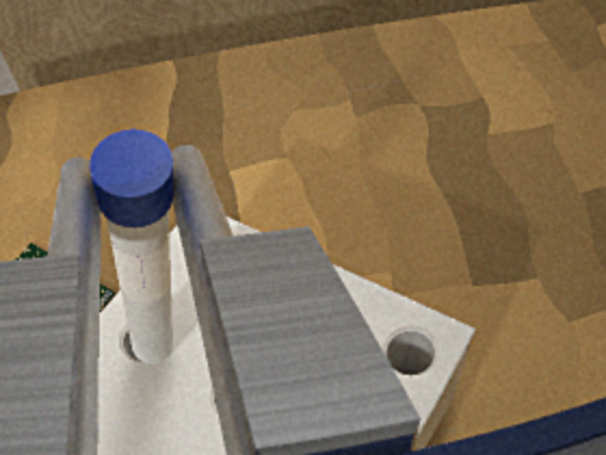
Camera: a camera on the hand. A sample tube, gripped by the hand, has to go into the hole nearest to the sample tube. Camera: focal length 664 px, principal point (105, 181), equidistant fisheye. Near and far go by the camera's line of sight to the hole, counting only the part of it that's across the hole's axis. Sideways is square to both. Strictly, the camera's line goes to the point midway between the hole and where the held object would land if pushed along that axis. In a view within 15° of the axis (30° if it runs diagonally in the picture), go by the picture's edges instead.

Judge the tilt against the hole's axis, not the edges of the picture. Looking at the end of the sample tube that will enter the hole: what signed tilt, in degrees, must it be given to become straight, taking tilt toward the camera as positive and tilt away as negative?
13.2°
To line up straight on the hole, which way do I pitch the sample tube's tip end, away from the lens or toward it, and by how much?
Toward the lens, 13.2°
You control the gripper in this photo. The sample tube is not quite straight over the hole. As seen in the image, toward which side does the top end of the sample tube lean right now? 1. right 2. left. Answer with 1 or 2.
1
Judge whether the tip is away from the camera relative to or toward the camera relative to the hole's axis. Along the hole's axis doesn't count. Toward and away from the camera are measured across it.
toward
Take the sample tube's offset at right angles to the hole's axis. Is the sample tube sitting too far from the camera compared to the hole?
No
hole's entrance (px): (144, 337)
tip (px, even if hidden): (152, 345)
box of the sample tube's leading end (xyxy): [134, 328, 171, 362]
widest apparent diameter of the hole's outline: 46 px
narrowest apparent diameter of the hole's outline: 38 px
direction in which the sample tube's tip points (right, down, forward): [0.10, 0.56, 0.82]
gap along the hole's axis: 1.9 mm
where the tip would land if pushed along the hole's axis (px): (153, 347)
